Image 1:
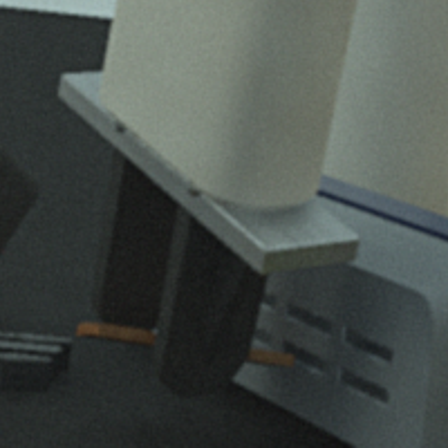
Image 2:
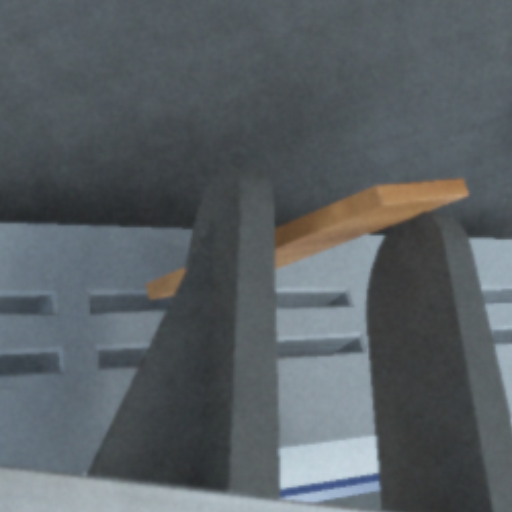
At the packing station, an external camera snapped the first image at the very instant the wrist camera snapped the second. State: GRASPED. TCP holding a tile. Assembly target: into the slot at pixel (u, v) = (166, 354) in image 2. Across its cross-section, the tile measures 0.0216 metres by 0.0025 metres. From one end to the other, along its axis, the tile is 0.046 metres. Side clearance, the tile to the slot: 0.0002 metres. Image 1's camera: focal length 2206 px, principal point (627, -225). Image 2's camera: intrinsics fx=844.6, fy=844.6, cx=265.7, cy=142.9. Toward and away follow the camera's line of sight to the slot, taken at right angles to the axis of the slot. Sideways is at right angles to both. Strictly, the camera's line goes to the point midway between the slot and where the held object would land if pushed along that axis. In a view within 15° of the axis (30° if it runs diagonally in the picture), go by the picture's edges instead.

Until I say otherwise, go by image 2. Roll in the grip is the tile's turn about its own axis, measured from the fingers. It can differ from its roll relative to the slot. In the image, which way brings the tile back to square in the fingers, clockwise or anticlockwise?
clockwise
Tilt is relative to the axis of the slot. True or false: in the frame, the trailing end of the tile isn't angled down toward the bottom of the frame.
False
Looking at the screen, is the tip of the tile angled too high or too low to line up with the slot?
Too high
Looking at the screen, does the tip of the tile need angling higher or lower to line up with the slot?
Lower
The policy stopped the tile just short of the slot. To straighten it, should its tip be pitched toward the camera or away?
Its tip should be pitched away from the camera.
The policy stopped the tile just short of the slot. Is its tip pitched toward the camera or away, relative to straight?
Its tip is pitched toward the camera.
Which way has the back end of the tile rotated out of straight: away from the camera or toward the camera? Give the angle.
Away from the camera, 6°
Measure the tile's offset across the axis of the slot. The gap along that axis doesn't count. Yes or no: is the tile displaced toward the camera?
No
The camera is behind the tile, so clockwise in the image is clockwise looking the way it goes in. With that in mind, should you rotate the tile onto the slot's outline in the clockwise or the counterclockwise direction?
Rotate it in the clockwise direction.
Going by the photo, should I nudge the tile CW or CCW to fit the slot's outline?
Nudge it 12° CW.
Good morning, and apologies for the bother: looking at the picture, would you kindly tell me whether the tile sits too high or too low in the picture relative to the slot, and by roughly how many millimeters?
Too high, by 5 mm
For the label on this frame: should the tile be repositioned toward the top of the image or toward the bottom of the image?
Bottom
